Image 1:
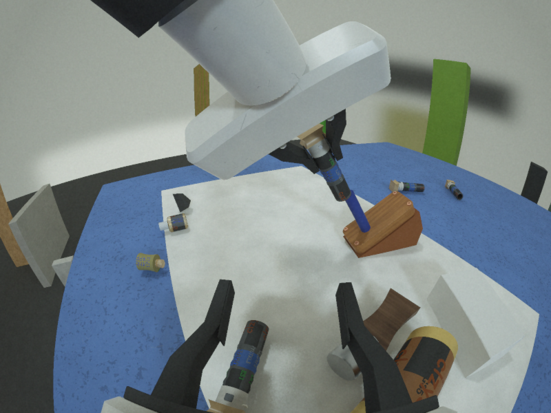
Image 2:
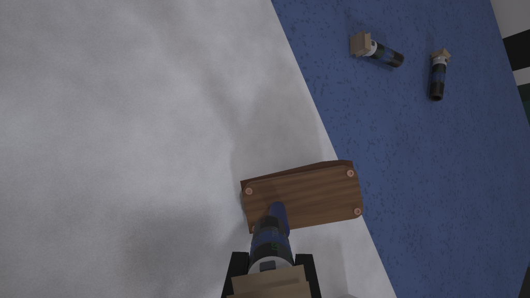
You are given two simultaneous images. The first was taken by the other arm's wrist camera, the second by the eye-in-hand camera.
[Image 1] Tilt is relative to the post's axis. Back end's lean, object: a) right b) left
a
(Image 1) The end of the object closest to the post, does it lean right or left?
It leans left.
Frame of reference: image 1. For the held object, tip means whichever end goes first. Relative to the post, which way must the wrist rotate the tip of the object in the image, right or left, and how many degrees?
Right, 2 degrees
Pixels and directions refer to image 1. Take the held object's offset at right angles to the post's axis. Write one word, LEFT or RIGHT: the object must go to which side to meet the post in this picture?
RIGHT
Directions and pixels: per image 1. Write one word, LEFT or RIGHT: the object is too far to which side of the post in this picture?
LEFT
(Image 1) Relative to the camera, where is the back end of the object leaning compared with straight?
Toward the camera
